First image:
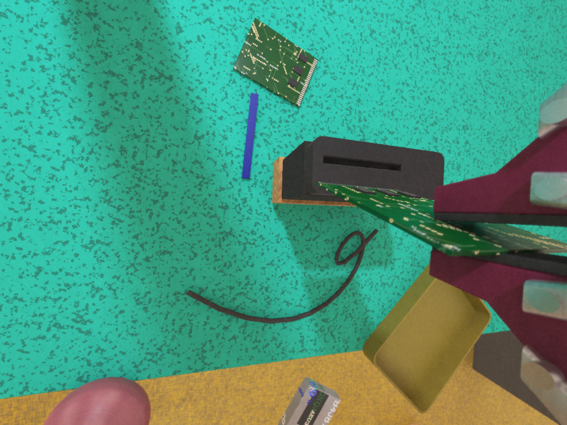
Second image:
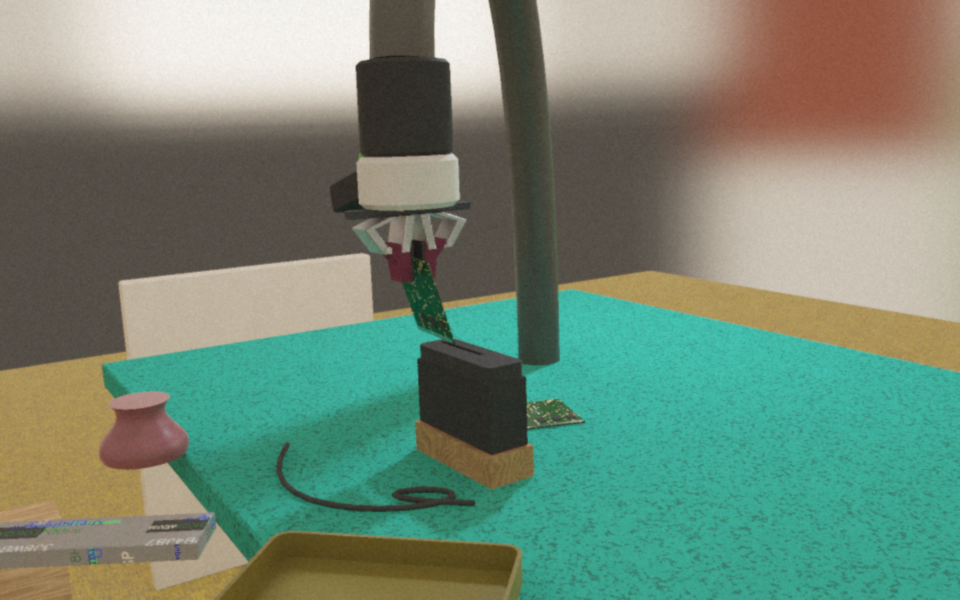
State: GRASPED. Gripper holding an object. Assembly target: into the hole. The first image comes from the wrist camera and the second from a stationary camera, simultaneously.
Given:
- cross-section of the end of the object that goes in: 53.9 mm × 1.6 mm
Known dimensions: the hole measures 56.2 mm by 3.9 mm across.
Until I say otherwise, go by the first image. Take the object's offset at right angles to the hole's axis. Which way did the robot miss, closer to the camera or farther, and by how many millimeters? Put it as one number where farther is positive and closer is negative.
-14.4 mm
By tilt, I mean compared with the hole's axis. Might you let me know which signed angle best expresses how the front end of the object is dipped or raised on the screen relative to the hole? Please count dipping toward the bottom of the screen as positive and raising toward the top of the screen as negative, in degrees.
-18.9°
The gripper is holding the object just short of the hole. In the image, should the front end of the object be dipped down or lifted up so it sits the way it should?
down
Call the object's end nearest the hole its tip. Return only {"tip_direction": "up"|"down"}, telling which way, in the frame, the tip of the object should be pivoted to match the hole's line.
{"tip_direction": "down"}
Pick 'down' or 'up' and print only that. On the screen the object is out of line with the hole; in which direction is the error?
down
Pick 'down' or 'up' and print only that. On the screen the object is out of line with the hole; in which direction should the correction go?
up
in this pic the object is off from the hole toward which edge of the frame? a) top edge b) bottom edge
b
